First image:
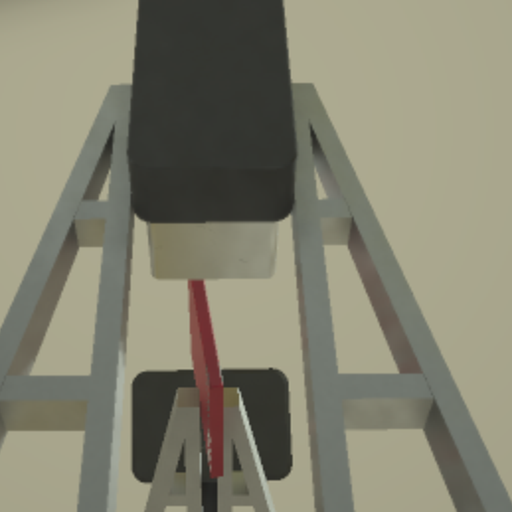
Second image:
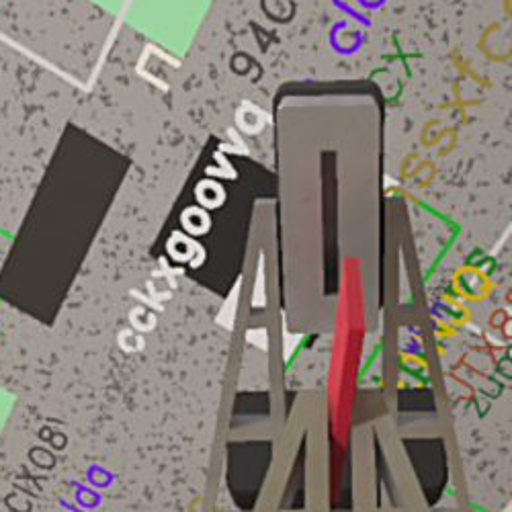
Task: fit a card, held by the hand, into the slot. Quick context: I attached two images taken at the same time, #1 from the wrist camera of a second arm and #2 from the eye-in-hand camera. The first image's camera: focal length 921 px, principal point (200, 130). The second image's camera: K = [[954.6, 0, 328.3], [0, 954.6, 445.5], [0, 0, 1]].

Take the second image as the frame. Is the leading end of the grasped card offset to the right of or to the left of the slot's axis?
right
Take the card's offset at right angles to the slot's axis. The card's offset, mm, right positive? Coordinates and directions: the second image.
2 mm
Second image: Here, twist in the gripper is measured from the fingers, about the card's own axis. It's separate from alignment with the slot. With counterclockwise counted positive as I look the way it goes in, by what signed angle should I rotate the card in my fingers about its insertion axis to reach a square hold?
9°
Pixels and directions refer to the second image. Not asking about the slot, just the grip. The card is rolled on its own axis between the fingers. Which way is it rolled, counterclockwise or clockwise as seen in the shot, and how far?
Clockwise, 9°
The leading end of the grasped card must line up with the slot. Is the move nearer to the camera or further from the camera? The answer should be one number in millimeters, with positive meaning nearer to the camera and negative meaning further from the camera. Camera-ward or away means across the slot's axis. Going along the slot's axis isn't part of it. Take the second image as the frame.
11
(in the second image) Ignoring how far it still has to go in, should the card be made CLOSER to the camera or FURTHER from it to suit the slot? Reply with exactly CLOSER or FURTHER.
CLOSER
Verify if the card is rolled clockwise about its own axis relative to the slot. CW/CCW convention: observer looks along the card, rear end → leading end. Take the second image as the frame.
yes
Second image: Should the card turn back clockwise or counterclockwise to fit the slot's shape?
counterclockwise
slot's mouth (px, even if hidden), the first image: (212, 169)
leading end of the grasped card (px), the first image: (204, 316)
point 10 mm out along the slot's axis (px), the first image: (212, 212)
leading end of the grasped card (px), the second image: (340, 332)
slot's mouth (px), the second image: (330, 225)
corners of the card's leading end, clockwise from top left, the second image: (344, 255), (358, 257), (336, 404), (323, 402)
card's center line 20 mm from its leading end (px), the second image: (341, 382)
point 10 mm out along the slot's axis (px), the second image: (329, 240)
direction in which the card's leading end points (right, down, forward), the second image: [0.00, -0.44, 0.90]
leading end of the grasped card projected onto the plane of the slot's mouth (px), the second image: (339, 290)
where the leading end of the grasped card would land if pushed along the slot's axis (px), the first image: (202, 231)
